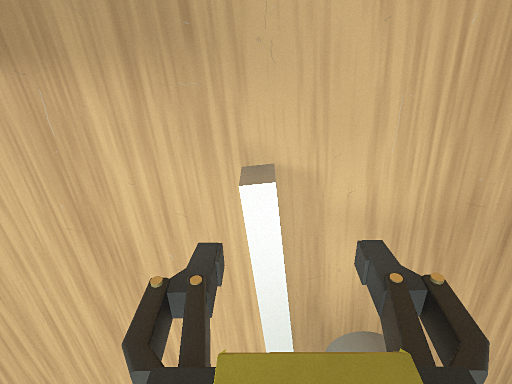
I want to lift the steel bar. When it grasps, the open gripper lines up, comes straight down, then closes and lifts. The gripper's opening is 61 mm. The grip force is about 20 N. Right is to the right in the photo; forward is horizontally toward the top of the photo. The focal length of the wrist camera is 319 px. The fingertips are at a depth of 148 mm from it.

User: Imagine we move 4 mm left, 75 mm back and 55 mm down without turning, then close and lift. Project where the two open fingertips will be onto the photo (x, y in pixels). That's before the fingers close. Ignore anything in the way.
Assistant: [231, 286] and [315, 285]

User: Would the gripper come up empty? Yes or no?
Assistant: No

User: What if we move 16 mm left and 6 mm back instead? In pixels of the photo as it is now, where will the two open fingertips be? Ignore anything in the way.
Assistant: [191, 264] and [320, 263]

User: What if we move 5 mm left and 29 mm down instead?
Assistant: [220, 219] and [332, 217]

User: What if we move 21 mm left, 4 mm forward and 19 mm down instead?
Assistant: [187, 224] and [305, 222]

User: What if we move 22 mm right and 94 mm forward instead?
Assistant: [275, 27] and [465, 20]
